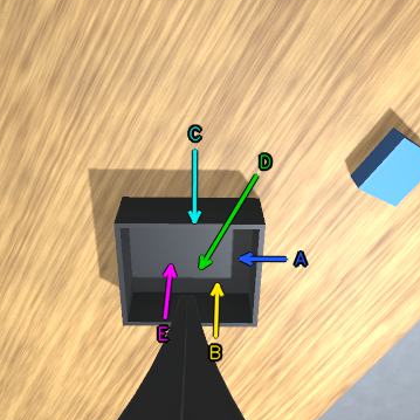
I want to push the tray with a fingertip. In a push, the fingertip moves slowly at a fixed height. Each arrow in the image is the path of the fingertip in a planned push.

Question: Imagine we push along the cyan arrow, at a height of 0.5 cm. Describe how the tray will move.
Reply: It slides along with almost no turn.
